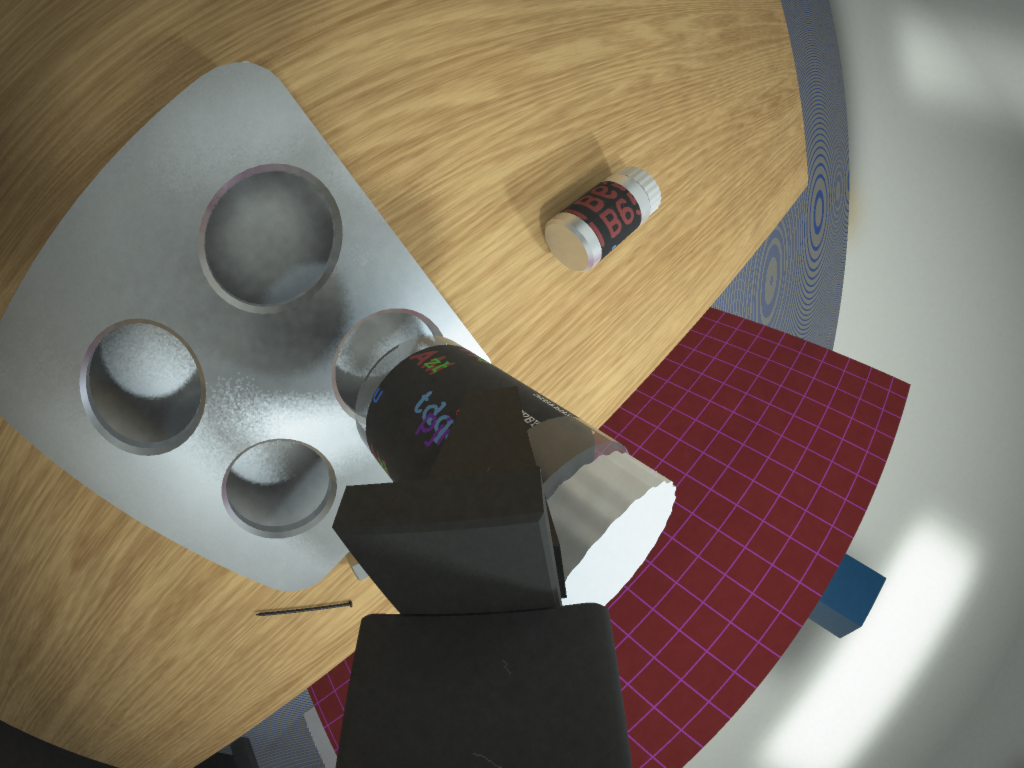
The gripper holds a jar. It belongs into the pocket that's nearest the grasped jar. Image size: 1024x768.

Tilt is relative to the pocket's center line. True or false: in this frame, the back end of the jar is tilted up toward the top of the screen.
False

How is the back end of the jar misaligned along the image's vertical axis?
Tilted down

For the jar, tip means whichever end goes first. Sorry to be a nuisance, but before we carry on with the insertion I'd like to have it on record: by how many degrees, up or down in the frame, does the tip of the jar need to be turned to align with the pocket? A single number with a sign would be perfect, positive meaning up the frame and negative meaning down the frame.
-4°

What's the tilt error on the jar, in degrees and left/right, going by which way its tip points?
4° left

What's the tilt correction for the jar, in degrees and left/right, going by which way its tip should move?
4° right

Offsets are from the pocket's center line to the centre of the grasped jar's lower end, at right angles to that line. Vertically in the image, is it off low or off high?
High

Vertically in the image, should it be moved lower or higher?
Lower

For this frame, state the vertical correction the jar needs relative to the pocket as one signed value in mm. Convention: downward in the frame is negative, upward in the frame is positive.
-4.0 mm

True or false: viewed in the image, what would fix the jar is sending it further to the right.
True

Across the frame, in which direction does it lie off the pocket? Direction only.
left

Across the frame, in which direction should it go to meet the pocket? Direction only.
right
